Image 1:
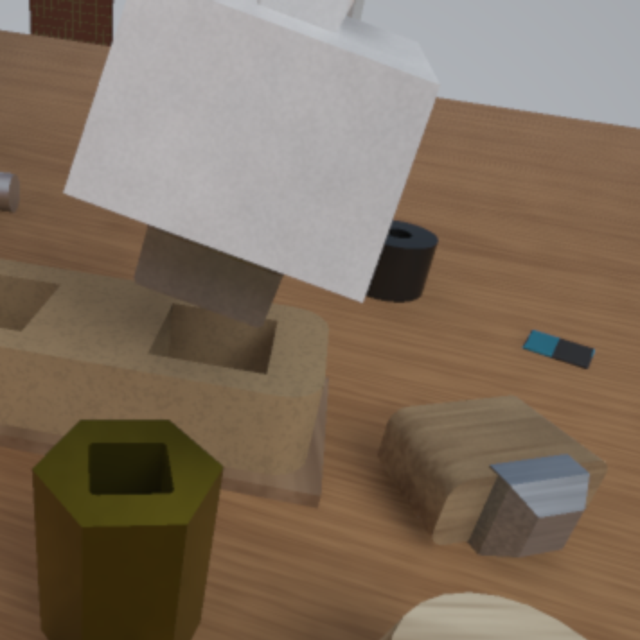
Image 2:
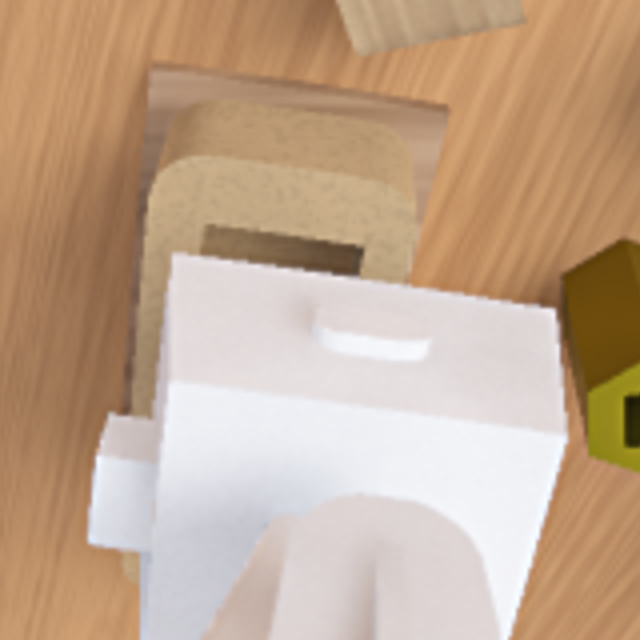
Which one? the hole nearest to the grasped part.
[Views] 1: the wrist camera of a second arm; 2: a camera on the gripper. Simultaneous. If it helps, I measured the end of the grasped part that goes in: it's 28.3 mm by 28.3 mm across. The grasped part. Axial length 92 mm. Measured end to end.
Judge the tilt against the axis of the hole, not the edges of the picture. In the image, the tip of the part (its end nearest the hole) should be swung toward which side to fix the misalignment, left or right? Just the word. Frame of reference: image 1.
right
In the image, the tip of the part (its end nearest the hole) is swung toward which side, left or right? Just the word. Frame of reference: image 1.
left
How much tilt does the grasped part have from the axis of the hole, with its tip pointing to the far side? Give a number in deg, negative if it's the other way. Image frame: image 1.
+1.4
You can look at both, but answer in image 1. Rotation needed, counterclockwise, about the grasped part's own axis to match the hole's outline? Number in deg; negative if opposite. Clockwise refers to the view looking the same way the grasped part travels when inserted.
0.0
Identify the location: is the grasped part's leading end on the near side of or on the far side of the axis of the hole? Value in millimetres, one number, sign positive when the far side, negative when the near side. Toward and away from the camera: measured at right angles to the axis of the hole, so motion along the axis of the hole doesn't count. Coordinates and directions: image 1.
-11.6
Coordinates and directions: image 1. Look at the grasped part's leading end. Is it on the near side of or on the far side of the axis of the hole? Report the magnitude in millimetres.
11.6 mm to the near side
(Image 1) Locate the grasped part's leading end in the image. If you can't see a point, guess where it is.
(207, 280)
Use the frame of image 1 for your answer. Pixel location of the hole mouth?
(216, 336)
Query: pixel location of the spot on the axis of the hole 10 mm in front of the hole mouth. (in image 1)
(220, 300)
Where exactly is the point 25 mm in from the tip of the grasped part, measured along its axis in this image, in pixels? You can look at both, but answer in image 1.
(245, 171)
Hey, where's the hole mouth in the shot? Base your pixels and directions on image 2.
(273, 301)
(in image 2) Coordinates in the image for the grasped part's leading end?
(334, 386)
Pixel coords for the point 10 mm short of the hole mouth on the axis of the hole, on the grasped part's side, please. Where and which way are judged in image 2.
(270, 333)
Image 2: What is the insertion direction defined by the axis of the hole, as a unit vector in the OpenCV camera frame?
[-0.02, -0.69, 0.72]
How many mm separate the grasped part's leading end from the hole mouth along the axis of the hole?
19.9 mm
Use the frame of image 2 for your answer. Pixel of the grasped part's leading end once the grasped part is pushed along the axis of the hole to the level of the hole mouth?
(336, 320)
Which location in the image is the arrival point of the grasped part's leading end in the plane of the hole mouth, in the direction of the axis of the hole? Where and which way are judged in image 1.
(199, 357)
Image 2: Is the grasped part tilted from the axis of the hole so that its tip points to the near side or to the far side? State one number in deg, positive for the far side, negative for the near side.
+11.7
